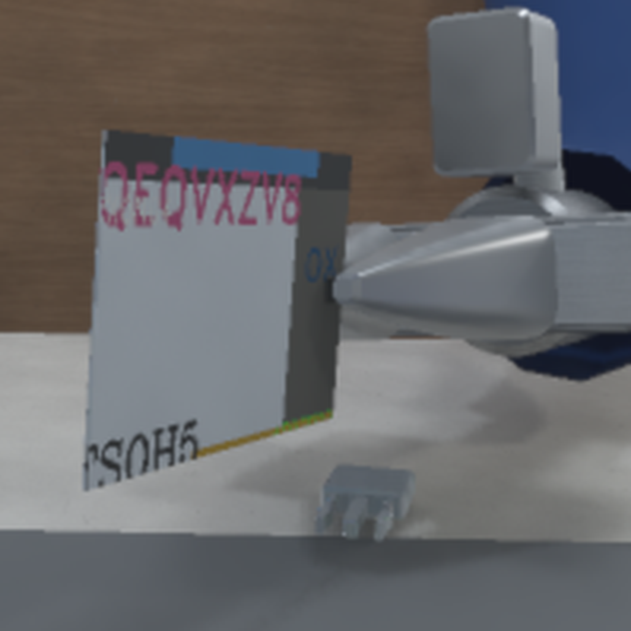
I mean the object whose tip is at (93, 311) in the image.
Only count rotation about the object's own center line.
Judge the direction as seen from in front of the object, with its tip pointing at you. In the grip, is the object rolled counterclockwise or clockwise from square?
clockwise

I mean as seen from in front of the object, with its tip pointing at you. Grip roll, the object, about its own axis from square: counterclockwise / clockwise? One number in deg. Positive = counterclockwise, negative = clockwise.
-7.5

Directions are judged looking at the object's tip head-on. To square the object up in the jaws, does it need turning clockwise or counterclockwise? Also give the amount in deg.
counterclockwise, 7.5 degrees
